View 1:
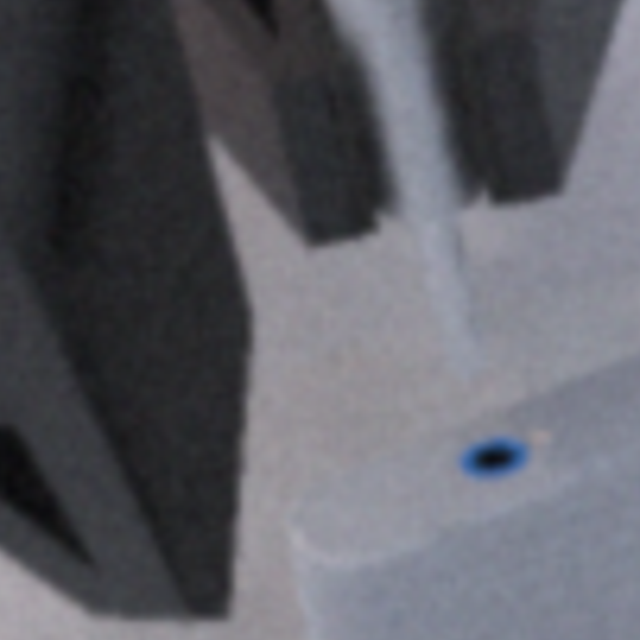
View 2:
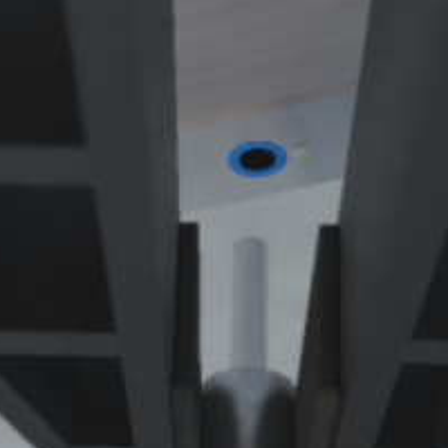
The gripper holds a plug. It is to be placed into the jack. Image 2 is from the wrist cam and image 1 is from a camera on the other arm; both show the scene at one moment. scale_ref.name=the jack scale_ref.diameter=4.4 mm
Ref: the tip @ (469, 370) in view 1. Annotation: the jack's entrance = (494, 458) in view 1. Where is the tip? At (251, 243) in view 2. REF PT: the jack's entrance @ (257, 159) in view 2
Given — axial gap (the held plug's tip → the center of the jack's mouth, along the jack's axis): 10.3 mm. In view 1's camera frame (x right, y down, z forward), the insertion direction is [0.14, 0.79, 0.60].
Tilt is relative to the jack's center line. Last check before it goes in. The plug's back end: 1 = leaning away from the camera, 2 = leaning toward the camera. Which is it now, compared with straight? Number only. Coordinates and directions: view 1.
1
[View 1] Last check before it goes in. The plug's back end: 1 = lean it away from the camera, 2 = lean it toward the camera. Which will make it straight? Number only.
2
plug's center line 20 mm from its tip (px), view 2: (247, 406)
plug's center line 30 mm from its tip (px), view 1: (403, 72)
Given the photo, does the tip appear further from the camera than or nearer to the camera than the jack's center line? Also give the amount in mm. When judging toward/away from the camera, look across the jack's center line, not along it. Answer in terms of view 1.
nearer, 0.6 mm
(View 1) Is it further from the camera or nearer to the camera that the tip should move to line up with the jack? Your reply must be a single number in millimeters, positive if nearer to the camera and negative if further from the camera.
-0.6
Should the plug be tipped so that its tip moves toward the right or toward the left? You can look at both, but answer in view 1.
Its tip should move toward the left.
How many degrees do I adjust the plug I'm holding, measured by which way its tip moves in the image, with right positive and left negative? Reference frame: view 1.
-2°
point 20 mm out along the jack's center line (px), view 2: (260, 319)
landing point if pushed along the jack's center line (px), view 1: (486, 463)
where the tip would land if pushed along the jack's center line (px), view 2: (249, 162)
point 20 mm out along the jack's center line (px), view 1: (461, 274)
